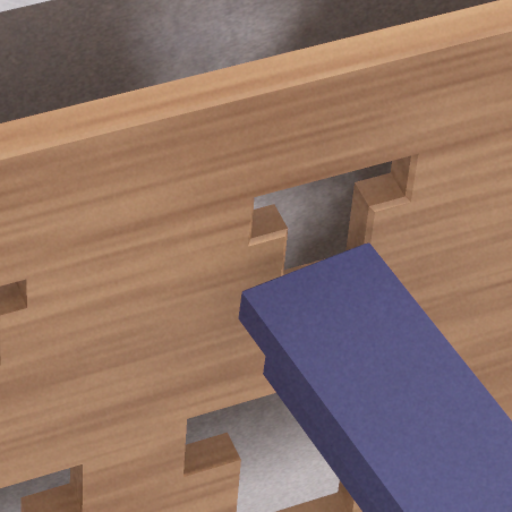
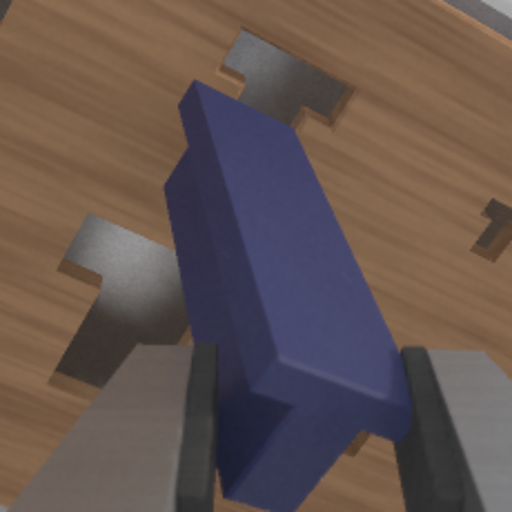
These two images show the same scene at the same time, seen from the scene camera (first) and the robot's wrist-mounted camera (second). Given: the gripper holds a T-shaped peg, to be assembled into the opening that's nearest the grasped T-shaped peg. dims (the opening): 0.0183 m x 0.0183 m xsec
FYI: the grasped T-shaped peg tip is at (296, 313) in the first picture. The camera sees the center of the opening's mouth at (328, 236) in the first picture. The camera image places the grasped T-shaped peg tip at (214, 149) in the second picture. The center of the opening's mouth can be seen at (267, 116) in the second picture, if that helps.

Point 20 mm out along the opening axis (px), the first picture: (407, 372)
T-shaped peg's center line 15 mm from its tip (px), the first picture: (370, 411)
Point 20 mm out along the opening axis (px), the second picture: (279, 176)
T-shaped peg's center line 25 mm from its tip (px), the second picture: (245, 250)
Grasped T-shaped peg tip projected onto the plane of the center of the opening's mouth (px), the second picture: (213, 138)
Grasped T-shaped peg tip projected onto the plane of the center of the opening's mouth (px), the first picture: (282, 287)
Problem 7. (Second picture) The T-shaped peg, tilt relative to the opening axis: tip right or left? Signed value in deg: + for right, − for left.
-6
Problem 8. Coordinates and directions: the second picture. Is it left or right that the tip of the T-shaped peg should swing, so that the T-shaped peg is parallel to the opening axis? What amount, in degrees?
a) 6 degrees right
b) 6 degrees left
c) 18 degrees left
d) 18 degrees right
a
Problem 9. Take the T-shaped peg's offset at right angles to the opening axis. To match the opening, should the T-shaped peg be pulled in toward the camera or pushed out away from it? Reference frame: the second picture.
Pulled in
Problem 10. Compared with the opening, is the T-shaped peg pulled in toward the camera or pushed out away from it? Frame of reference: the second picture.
Pushed out
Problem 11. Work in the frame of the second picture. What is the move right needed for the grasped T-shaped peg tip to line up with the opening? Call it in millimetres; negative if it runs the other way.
8
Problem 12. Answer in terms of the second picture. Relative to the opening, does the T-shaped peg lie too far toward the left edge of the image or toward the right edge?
It lies too far toward the left edge.
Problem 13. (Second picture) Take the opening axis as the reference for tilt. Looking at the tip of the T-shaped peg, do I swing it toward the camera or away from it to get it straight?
Away
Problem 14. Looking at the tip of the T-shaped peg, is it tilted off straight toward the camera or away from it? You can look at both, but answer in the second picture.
Toward
